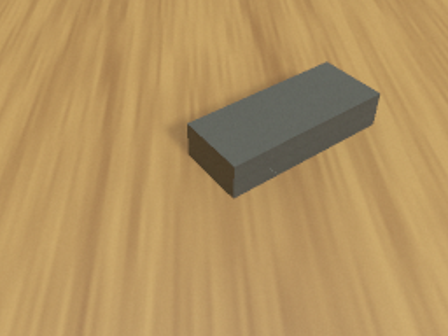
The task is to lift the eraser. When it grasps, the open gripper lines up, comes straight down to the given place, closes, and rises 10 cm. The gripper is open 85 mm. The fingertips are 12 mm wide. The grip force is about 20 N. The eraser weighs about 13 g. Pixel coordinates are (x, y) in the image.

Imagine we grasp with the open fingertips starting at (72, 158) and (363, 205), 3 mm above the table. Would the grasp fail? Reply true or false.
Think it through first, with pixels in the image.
Way in: clear.
The fingers overlap it by 9 mm from their tips.
They meet a corner or a slope.
That's too steep for friction to hold.
Answer: true
